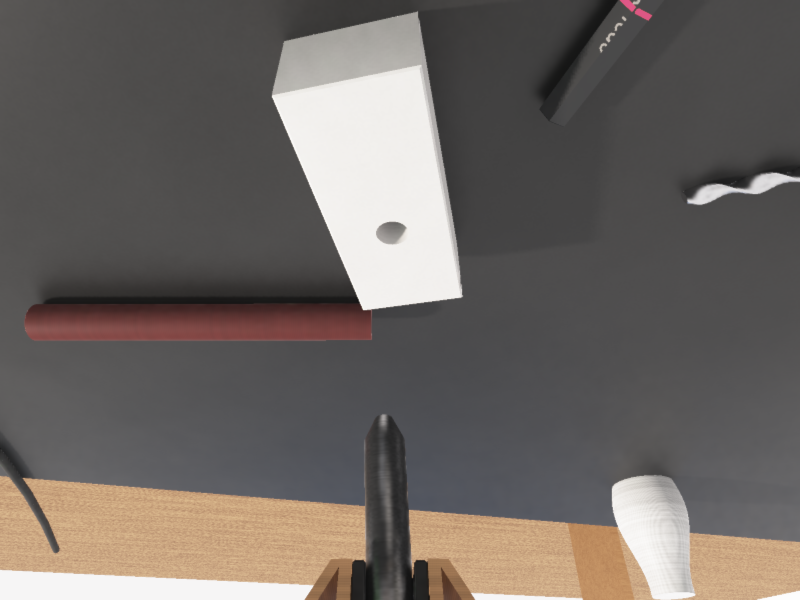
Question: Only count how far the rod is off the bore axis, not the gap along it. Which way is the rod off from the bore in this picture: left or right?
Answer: left
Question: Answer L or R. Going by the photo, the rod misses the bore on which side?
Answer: L
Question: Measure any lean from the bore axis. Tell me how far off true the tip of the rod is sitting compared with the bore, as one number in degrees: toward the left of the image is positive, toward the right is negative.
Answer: 2°
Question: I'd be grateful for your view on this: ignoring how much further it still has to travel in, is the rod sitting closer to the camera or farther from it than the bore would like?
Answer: closer
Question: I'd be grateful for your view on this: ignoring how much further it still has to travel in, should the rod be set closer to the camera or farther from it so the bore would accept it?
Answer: farther
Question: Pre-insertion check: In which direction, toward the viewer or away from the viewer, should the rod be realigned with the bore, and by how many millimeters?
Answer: Away from the viewer, 3 mm
